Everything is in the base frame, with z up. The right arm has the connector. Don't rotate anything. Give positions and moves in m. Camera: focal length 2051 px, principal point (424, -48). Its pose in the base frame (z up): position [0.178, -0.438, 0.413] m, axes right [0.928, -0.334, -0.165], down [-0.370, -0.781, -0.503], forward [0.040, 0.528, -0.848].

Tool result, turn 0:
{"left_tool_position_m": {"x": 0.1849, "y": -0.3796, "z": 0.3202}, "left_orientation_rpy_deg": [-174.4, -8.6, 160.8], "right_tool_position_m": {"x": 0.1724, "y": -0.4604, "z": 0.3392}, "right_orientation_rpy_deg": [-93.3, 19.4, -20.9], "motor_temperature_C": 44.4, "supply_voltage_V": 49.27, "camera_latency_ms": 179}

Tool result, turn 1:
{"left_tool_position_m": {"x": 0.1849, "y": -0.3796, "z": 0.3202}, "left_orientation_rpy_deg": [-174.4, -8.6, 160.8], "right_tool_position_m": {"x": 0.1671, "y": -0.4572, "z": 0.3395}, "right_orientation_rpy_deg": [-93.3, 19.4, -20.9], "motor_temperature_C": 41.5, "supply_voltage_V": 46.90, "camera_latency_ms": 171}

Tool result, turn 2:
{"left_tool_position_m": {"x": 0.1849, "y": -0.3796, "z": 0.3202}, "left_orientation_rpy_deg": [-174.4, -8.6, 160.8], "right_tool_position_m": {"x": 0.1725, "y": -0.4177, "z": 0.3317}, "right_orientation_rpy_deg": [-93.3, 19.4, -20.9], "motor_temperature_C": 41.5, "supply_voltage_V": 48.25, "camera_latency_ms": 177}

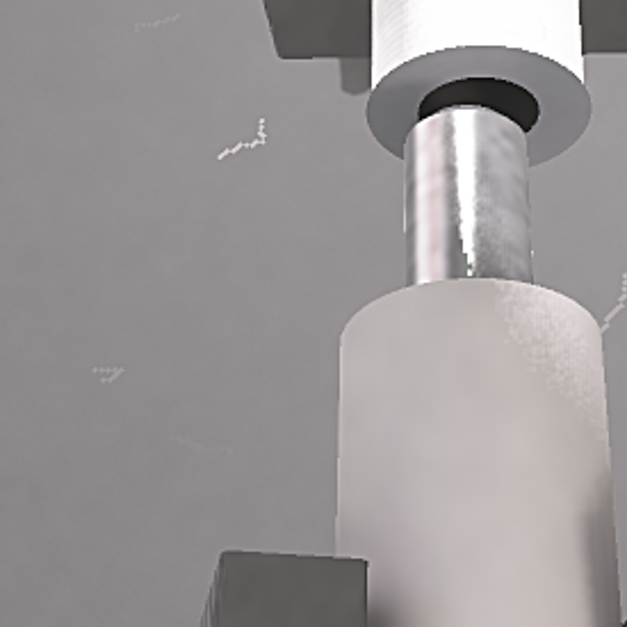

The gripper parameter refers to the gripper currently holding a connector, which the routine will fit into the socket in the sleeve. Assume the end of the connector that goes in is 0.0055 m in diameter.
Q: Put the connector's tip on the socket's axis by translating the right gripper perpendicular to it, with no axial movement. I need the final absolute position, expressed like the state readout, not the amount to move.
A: {"x": 0.1728, "y": -0.4181, "z": 0.3301}
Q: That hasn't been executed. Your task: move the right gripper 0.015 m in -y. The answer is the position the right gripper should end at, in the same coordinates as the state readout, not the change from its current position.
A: {"x": 0.1725, "y": -0.4327, "z": 0.3317}
